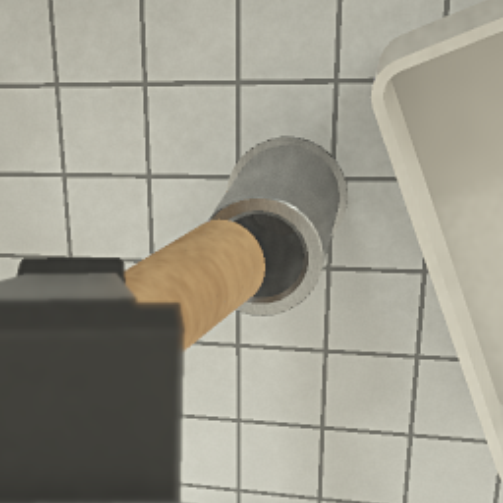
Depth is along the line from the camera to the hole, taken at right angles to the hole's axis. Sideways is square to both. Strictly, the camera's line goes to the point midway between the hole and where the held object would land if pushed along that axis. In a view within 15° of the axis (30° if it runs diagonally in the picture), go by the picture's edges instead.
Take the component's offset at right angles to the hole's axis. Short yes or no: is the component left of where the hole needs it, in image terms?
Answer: Yes
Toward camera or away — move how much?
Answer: 2.4 mm toward the camera.
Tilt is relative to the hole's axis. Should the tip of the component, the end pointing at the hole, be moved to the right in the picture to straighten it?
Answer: No
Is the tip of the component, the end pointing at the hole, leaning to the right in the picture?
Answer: Yes
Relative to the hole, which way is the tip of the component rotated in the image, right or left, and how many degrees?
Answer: Right, 13 degrees
